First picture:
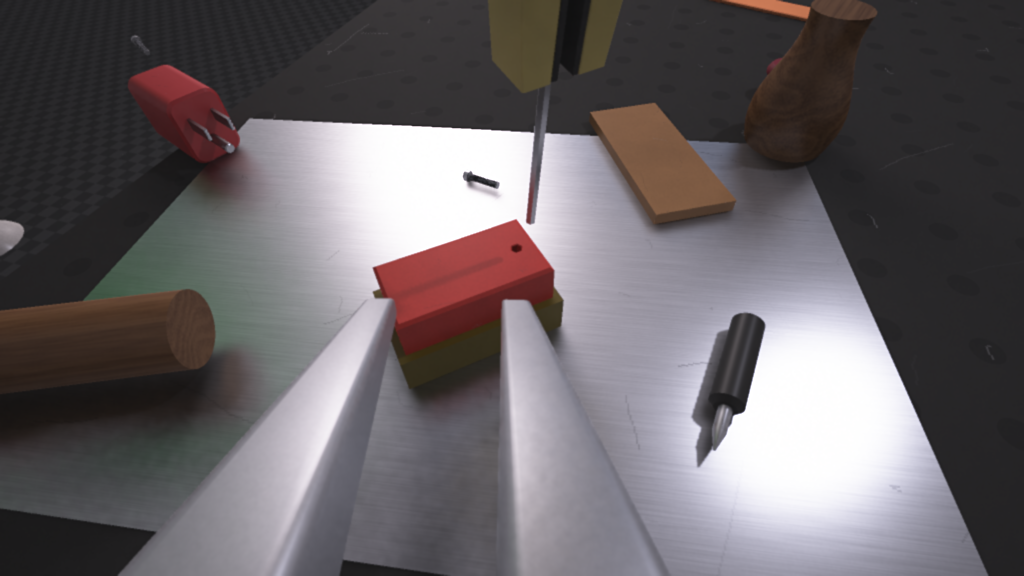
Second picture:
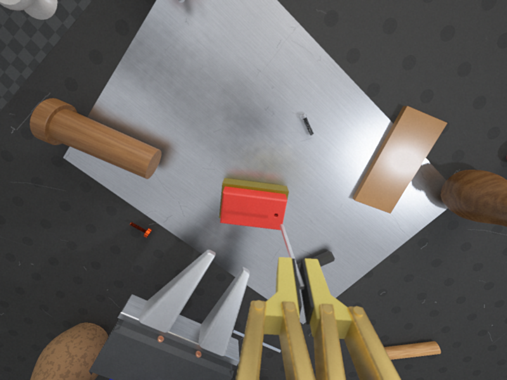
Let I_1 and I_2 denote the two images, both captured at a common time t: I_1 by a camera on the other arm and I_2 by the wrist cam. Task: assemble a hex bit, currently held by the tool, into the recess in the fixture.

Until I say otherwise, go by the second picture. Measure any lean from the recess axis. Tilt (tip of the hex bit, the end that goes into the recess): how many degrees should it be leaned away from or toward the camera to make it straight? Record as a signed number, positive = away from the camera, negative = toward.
3°
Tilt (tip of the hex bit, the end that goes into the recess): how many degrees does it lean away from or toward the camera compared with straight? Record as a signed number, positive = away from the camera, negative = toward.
-3°
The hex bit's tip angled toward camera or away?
toward
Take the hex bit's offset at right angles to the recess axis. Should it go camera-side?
Yes.
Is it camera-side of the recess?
No.
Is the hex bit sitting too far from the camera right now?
Yes
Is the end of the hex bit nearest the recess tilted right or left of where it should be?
left
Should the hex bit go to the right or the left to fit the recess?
It should go to the left.
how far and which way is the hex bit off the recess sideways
2.9 mm right
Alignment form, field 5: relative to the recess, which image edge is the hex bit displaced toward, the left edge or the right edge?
Right edge
